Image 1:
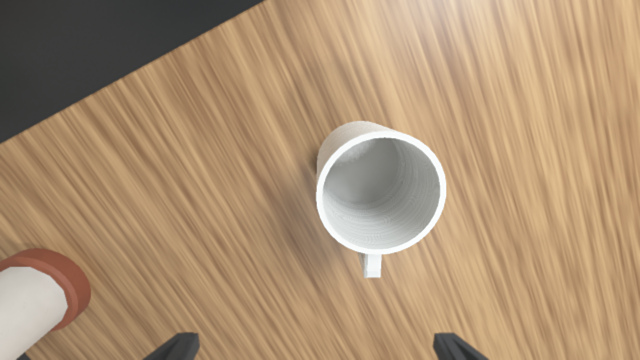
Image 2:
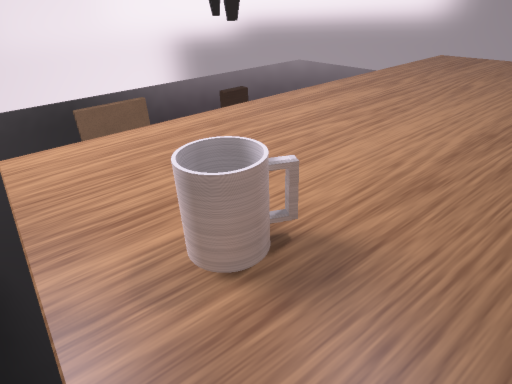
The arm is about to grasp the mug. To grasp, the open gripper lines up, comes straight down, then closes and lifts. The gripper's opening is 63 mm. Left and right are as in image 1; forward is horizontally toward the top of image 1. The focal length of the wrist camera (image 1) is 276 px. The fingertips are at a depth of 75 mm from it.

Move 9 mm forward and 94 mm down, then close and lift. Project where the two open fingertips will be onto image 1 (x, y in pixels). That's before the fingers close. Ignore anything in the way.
(263, 194) and (371, 195)

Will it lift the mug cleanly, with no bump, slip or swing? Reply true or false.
false

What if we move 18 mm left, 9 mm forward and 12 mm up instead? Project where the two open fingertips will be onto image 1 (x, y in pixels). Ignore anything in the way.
(87, 351) and (377, 351)

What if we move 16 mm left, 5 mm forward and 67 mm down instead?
(221, 220) and (348, 220)

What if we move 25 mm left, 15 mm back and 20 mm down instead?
(156, 328) and (334, 328)
